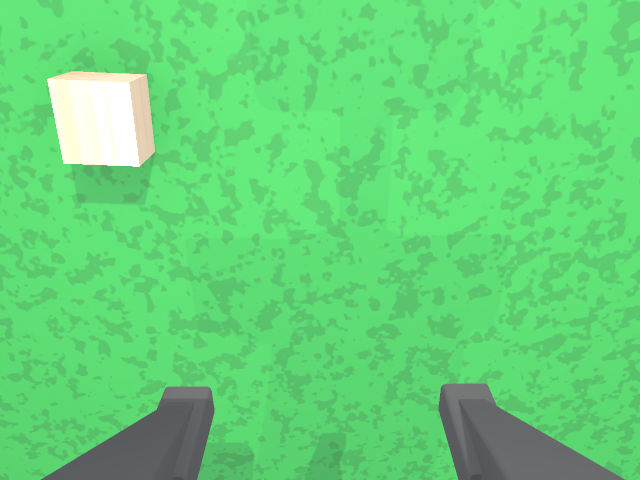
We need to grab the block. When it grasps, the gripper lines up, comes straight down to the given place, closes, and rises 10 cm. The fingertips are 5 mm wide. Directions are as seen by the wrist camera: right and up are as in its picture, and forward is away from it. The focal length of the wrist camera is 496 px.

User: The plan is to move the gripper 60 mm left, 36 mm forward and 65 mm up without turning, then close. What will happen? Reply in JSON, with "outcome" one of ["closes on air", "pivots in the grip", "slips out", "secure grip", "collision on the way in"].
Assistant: {"outcome": "secure grip"}

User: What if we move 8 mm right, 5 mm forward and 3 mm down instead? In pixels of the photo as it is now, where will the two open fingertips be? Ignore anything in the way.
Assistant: (256, 405) and (471, 403)

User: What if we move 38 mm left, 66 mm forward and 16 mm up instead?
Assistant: (143, 289) and (279, 287)

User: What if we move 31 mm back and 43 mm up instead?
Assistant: (167, 166) and (490, 161)
